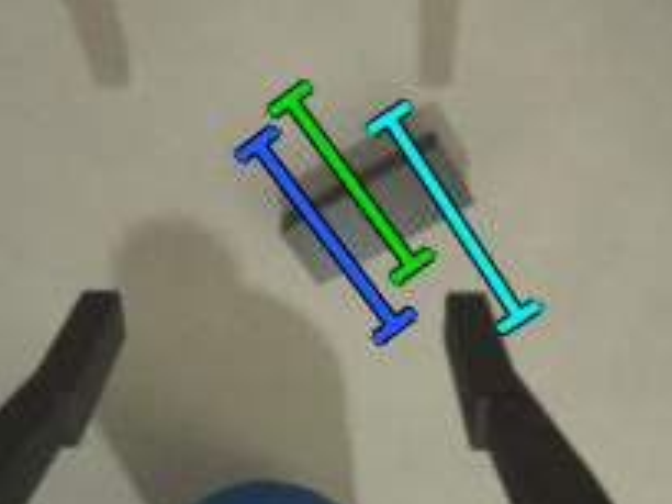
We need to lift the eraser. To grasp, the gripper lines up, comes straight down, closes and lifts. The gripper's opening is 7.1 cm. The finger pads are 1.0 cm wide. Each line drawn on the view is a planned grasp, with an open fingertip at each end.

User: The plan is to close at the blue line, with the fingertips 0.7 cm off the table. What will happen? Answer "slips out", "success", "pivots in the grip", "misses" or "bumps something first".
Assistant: success
